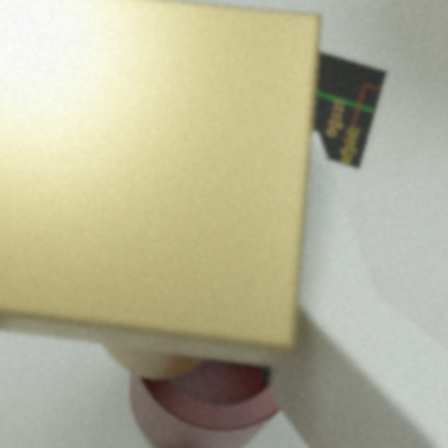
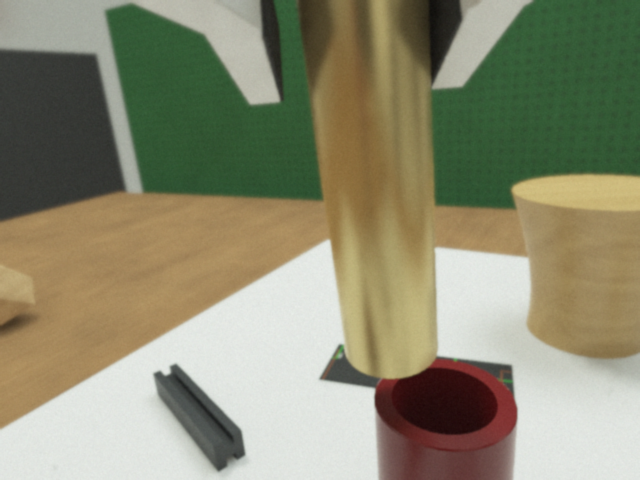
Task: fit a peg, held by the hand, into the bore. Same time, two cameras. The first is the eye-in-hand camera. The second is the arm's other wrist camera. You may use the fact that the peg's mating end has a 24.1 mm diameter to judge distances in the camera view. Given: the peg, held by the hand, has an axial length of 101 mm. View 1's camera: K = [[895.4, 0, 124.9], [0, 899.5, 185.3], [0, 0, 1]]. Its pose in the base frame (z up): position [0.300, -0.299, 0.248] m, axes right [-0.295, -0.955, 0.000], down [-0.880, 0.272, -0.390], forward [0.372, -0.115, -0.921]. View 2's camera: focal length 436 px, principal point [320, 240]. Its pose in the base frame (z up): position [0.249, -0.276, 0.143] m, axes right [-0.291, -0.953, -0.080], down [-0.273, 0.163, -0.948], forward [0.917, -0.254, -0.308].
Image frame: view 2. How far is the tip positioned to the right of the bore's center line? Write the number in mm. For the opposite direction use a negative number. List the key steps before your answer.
Tip at [391, 351], bore at [442, 397]
Gap along the axis ≈ 14.8 mm
Pushed straight in, it lands at [392, 398]
Its miss has a component of 50.1 px left
Scale that way ≈ 3.77 px/mm
Offset = 50.1 / 3.77 = 13.3 mm
Final answer: -13.3

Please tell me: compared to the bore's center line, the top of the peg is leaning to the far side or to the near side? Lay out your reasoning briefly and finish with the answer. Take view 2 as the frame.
If it were straight, the peg would be seen about 57° from end-on
It's seen about 50° from end-on
Its top leans 57 - 50 = 7° to the near side, so its tip points to the far side
Final answer: near side

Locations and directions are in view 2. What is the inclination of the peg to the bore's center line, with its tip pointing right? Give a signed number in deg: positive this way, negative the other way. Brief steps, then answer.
Tip at [391, 351]
50 mm back along its center line: [375, 167]
If it were straight, that would be at [384, 160]
The difference has a component of 7.1 px left
At about 4.55 px/mm, that's 7.1 / 4.55 = 1.6 mm
Its top leans asin(1.6 / 50) = 2° that way, so its tip points right
Final answer: 2
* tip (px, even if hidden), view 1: [157, 316]
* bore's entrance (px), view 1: [219, 338]
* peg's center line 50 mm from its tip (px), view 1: [150, 266]
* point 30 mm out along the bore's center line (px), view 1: [235, 299]
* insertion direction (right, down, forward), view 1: [0.00, 0.39, 0.92]
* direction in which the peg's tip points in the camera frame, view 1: [0.06, 0.28, 0.96]
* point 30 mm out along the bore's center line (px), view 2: [443, 296]
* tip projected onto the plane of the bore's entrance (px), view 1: [155, 334]

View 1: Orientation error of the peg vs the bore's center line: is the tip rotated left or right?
right

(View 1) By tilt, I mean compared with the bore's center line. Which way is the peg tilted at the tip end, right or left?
Right
